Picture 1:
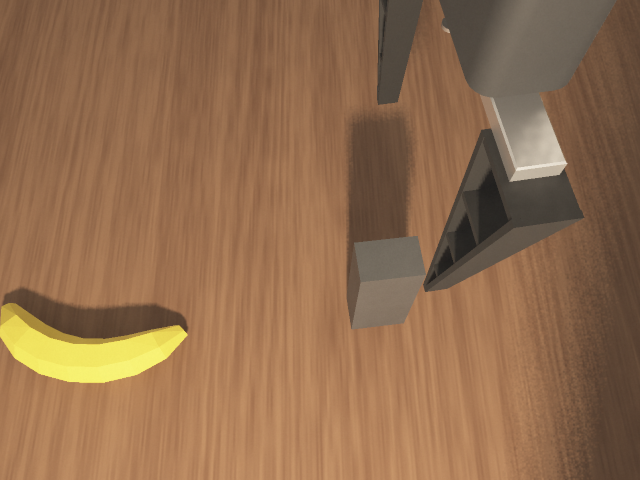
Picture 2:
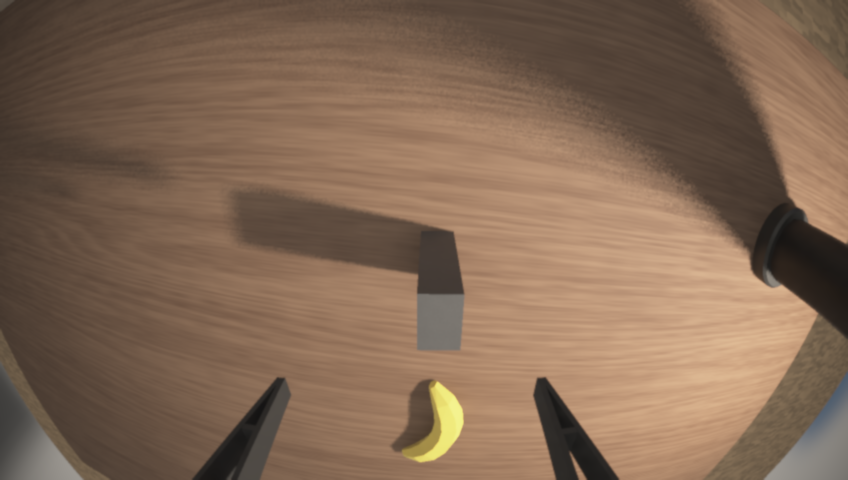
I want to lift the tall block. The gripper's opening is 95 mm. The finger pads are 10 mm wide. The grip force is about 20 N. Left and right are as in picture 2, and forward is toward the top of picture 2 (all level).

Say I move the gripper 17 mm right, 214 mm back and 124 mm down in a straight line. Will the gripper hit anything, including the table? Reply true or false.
false
